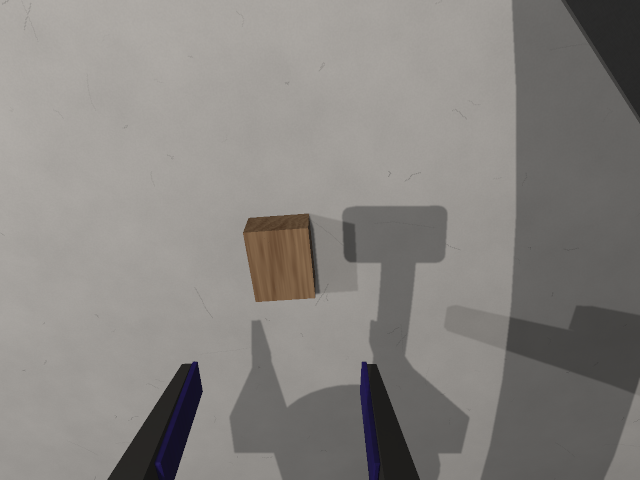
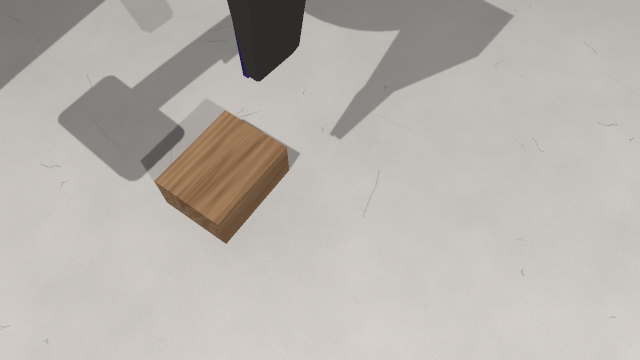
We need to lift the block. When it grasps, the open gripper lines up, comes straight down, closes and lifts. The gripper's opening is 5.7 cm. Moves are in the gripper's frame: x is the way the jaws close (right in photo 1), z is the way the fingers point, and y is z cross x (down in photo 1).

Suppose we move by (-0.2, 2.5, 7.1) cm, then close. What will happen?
The fingers miss it, and close on air.
